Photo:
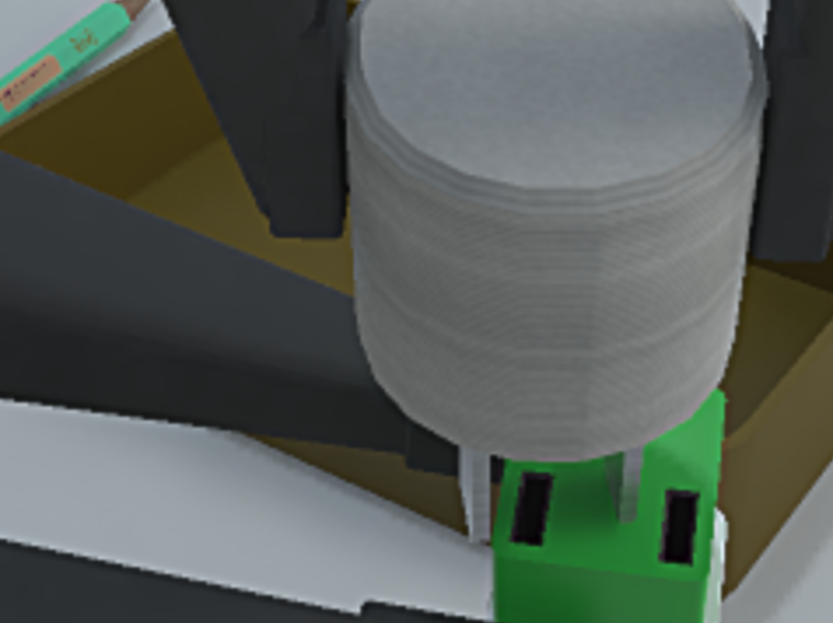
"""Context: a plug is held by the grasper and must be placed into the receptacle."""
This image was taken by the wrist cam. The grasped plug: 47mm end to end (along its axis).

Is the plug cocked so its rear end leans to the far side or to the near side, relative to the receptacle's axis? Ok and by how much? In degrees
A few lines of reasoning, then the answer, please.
If it were straight, the plug would be seen about 37° from end-on
It's seen about 38° from end-on
Its rear end leans 38 - 37 = 1° to the far side, so its tip points to the near side
Final answer: Far side, 1°
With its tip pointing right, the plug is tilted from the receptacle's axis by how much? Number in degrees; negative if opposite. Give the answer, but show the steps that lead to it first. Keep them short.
Tip at [536, 458]
30 mm back along its center line: [546, 216]
If it were straight, that would be at [537, 224]
The difference has a component of 8.3 px right
At about 12.9 px/mm, that's 8.3 / 12.9 = 0.6 mm
Its rear end leans asin(0.6 / 30) = 1° that way, so its tip points left
Final answer: -1
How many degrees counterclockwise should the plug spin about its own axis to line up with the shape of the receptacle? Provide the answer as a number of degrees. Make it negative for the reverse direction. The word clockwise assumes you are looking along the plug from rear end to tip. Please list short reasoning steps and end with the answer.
Across its tip, its midline runs from [456, 468] to [615, 449]
Matched to the receptacle, that would run from [456, 448] to [616, 469]
So it's rolled about 18° counterclockwise
Final answer: -18
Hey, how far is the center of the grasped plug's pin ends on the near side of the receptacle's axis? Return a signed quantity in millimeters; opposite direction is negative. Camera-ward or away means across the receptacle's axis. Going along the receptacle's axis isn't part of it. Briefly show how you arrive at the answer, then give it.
Tip at [536, 458], receptacle at [611, 469]
Gap along the axis ≈ 0.4 mm
Pushed straight in, it lands at [536, 461]
Its miss has a component of 4.9 px to the far side
Scale that way ≈ 9.2 px/mm
Offset = 4.9 / 9.2 = 0.5 mm
Final answer: -0.5
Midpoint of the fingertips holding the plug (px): [546, 207]
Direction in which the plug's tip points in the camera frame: [0.01, 0.73, 0.69]
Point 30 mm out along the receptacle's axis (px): [623, 235]
